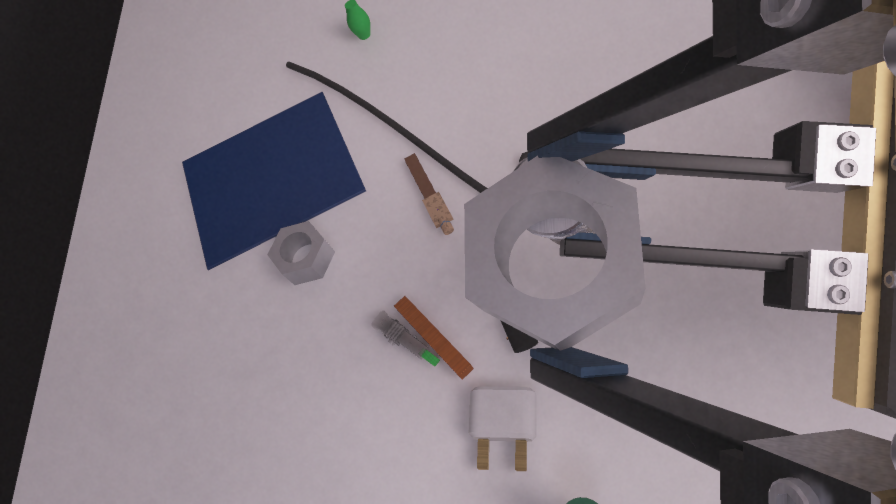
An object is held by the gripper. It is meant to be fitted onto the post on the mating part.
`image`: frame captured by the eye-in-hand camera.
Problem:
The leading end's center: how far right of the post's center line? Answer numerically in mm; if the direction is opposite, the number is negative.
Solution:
+2.7
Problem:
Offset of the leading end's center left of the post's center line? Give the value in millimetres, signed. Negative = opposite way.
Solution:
-2.7
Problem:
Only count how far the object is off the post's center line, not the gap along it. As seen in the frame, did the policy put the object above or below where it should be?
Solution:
Below
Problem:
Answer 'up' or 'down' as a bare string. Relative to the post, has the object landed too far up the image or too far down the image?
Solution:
down
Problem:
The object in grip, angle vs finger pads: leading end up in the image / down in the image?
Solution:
down
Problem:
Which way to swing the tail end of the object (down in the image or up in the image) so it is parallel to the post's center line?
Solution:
down
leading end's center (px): (557, 264)
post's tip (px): (549, 192)
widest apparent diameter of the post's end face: 83 px
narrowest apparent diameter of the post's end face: 80 px
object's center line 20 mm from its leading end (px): (549, 244)
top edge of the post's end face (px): (549, 151)
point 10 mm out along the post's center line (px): (545, 188)
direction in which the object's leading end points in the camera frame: [0.26, 0.25, 0.93]
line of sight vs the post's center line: 9°
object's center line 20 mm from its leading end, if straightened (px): (548, 266)
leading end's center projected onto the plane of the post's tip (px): (559, 264)
